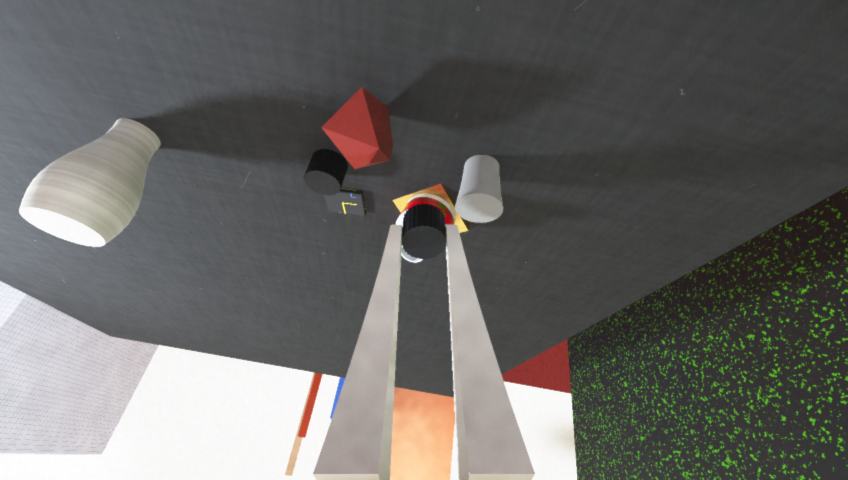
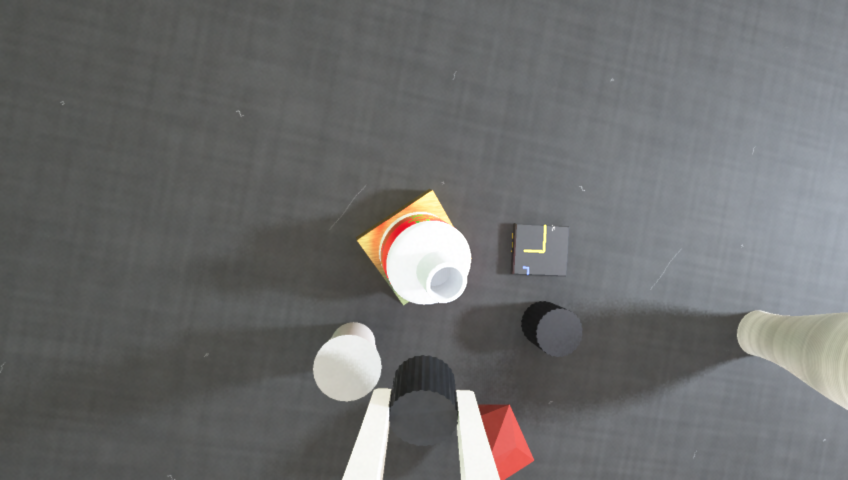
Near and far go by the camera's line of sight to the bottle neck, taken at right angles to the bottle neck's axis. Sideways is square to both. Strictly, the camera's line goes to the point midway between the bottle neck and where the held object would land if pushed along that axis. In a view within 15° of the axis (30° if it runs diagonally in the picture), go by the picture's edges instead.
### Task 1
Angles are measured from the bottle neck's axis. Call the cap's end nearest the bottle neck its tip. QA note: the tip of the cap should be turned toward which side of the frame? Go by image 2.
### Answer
Left
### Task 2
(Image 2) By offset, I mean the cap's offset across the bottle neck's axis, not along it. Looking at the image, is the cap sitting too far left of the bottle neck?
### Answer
Yes
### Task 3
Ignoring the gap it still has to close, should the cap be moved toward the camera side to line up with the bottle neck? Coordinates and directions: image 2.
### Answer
Yes
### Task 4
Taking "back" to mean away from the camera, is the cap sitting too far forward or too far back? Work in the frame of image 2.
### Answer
too far back
